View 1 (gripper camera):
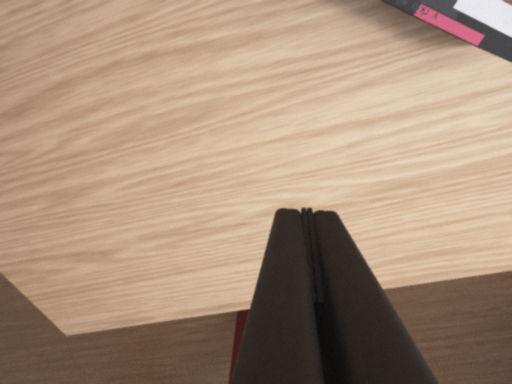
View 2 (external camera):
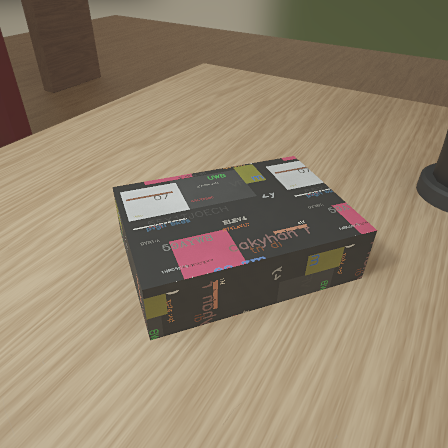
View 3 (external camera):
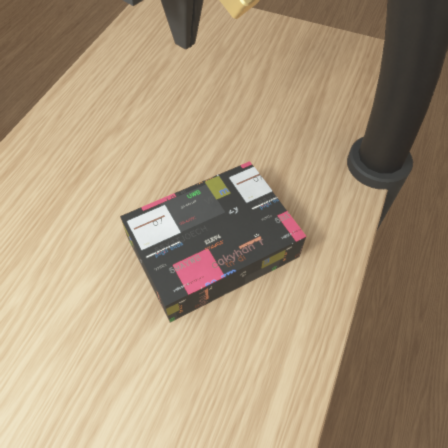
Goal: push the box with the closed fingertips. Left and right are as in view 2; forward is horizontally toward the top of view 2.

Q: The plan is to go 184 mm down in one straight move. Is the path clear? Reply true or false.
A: true
